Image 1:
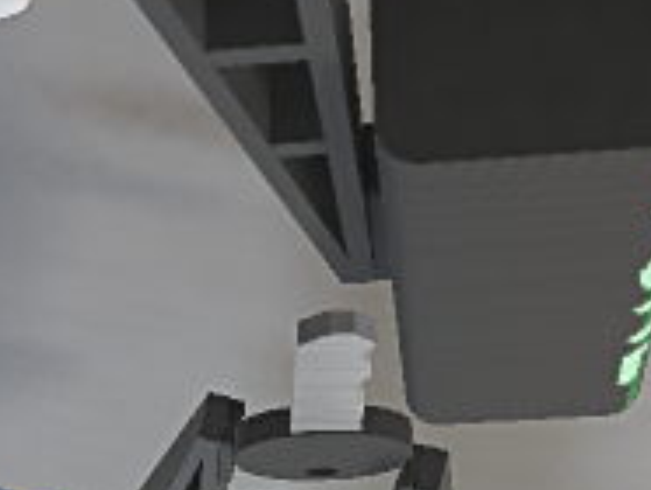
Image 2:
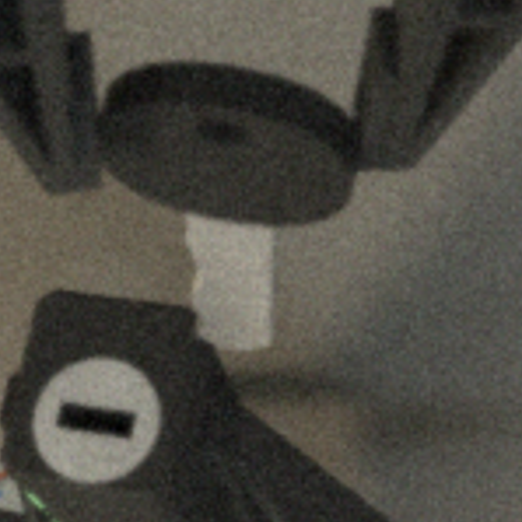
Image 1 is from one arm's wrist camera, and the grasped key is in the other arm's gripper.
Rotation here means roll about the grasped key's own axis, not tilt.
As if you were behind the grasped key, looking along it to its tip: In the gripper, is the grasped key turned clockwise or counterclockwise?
Clockwise

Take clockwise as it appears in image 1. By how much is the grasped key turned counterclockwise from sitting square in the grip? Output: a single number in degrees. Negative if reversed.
15.3
